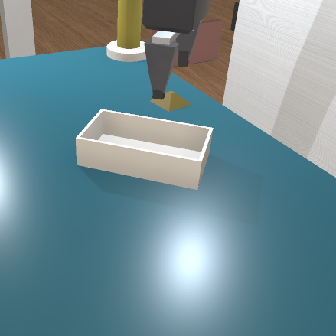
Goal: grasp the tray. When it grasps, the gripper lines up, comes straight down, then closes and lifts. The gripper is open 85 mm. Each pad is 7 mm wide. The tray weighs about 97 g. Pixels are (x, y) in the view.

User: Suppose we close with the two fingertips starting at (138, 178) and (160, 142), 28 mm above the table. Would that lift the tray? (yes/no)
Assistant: yes
